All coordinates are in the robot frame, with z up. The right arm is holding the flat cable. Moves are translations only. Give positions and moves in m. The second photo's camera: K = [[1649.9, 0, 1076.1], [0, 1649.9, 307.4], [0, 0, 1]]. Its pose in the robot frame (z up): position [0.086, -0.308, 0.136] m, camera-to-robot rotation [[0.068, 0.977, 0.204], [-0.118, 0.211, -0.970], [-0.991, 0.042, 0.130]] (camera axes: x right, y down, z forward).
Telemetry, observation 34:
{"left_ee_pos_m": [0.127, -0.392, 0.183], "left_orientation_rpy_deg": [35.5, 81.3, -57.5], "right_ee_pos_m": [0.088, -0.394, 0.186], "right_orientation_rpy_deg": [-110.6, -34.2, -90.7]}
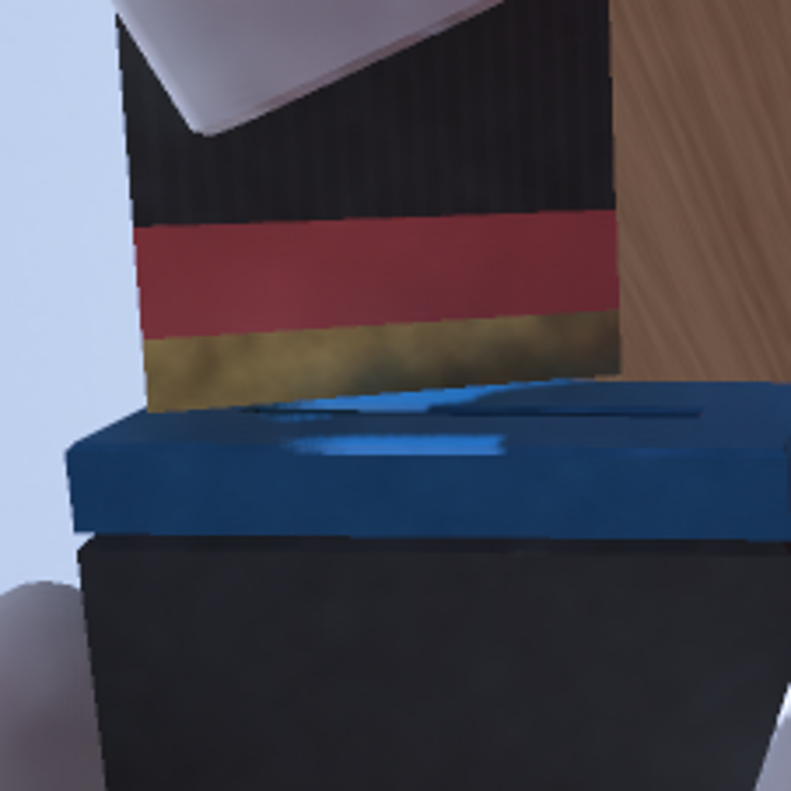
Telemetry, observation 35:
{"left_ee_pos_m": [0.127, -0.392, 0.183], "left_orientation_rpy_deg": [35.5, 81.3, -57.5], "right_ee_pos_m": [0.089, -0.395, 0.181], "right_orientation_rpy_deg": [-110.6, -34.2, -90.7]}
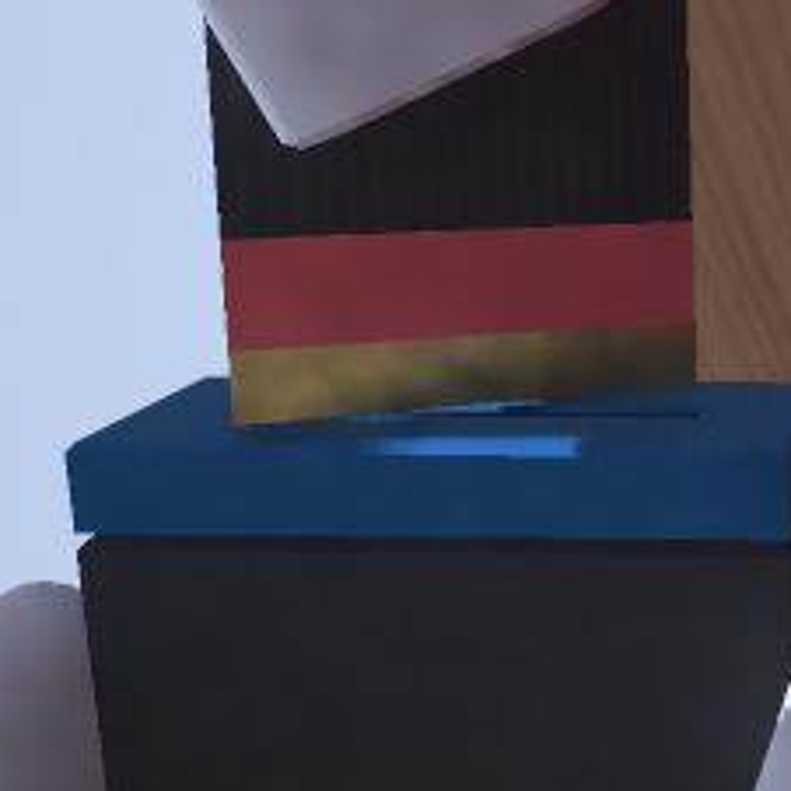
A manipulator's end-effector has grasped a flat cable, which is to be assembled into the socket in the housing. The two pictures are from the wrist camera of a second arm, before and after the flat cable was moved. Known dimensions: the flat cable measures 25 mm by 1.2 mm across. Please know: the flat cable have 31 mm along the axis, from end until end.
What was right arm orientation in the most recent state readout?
[-110.6, -34.2, -90.7]
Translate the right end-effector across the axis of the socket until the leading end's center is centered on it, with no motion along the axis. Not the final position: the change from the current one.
[0.000, 0.000, 0.000]
